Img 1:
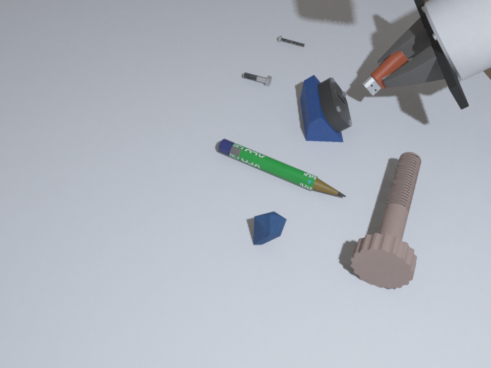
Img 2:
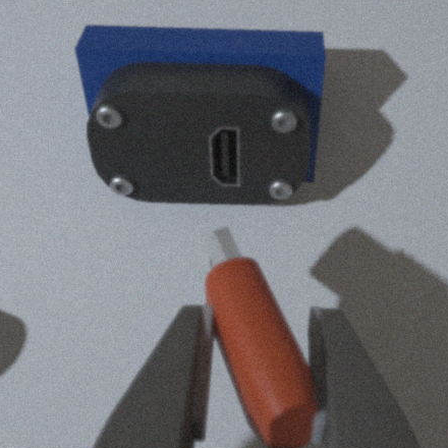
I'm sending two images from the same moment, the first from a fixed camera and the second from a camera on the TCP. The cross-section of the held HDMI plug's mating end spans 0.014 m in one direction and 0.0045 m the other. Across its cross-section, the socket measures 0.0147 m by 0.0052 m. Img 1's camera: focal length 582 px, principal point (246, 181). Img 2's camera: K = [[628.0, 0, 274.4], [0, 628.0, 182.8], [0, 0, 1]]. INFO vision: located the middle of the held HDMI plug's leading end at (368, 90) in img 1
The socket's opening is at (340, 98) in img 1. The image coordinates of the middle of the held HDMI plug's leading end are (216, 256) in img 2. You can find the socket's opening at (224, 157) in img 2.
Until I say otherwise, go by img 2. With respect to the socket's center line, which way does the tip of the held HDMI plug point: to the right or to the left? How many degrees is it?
left, 21°
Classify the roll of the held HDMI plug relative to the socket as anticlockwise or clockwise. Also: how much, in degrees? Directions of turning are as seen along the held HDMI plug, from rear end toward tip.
0°
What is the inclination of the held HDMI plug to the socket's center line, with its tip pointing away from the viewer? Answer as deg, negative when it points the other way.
+5
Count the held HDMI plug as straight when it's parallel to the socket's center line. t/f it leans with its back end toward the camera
true
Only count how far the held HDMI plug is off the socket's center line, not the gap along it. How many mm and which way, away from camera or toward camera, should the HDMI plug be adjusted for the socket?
6.4 mm toward the camera.
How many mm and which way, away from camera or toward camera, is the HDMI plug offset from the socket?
6.4 mm away from the camera.
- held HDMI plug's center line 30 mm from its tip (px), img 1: (397, 62)
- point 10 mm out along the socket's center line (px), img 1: (351, 92)
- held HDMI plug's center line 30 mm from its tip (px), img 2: (275, 389)
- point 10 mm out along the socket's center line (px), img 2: (221, 190)
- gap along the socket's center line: 21.1 mm
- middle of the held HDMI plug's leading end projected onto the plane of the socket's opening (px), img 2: (224, 180)
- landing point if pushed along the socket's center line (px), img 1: (344, 103)
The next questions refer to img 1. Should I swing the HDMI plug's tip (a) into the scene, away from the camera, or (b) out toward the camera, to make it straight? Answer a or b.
a
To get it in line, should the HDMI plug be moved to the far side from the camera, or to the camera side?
To the camera side, 3.9 mm.
